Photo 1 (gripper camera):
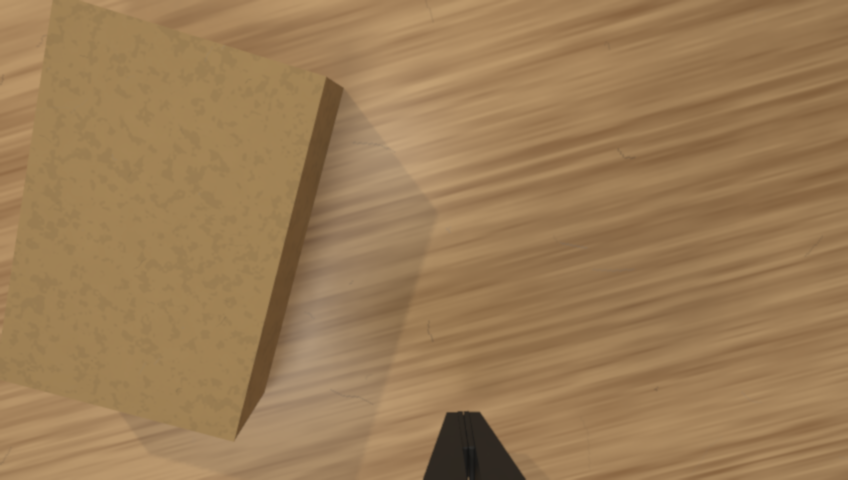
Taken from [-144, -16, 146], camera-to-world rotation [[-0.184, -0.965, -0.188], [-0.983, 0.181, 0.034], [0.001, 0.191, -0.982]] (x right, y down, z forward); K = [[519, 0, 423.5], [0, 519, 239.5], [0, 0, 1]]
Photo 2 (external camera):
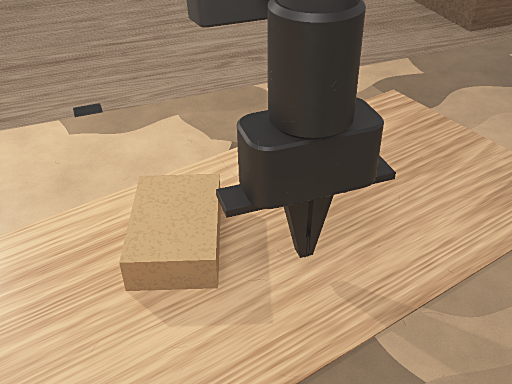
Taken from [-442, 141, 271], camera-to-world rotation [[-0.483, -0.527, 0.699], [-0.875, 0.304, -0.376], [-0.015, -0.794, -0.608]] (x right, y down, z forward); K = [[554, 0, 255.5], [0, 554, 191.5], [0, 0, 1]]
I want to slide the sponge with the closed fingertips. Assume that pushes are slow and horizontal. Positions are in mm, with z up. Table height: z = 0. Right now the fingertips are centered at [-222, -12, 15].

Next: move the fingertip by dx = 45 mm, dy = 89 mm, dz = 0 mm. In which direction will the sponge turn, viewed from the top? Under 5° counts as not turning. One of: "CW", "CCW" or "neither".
CW

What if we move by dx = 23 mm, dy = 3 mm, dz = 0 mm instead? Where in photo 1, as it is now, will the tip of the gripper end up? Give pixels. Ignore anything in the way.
[436, 351]

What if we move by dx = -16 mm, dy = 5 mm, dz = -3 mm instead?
[454, 472]
